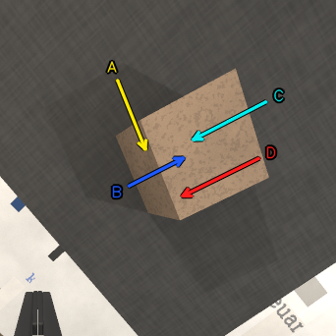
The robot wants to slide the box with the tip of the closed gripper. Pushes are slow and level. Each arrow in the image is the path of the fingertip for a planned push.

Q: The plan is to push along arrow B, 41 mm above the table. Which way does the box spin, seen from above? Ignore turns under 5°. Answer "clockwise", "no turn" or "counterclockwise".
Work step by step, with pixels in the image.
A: The push goes from (129, 185) to (183, 158).
In the image, it goes mostly right.
The center of mass is at (183, 154). Projected to the push's height, it's at (196, 151).
The push's line passes through the center of mass.
Pushing right, through the center of mass, slides it with almost no turn.
Answer: no turn
